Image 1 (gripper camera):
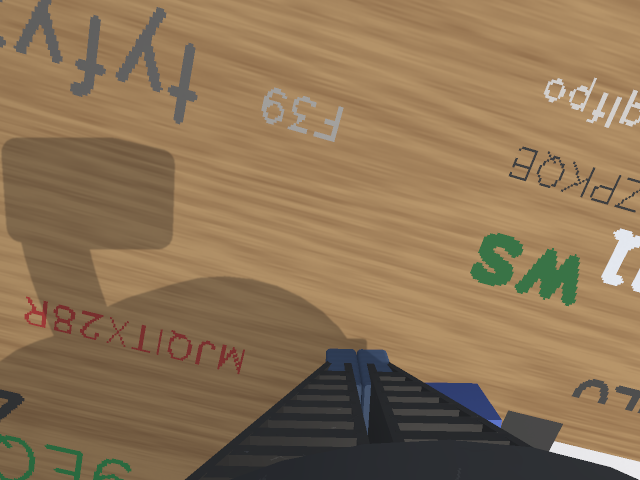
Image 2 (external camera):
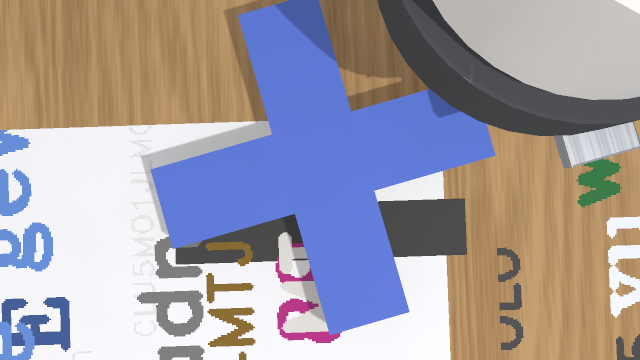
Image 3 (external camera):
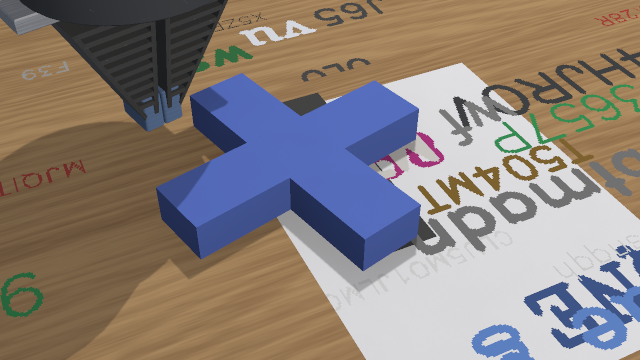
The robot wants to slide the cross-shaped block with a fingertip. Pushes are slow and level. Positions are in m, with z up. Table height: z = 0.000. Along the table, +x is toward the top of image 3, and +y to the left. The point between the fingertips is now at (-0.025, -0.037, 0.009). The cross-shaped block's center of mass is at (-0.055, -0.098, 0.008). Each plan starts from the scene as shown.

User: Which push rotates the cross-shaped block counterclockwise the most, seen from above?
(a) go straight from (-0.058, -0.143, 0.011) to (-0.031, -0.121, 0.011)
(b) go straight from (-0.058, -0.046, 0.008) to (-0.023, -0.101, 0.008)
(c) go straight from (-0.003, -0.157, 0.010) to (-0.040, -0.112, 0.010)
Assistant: (a)
